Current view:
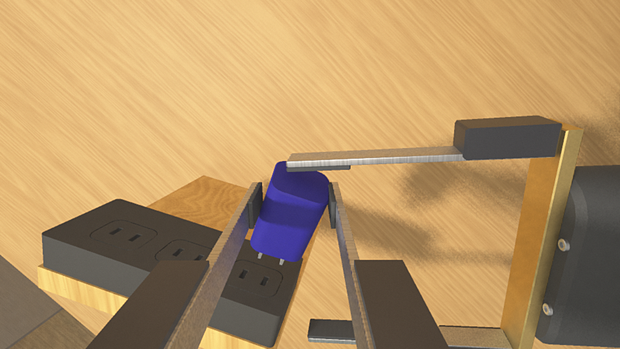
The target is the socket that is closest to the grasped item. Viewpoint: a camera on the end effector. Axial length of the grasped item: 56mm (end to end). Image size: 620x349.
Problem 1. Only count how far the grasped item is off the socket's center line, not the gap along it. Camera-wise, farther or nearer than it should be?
Farther
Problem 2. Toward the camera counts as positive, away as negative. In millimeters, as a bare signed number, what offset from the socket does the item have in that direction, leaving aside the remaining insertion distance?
-5.0
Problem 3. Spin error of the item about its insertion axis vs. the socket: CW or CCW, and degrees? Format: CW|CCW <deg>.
CCW 11
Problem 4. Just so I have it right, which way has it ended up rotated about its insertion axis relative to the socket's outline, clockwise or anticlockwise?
Anticlockwise
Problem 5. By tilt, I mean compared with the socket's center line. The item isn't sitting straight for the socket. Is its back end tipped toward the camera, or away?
Toward
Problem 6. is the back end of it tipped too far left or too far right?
right
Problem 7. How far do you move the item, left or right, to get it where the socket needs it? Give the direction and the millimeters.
6.8 mm left
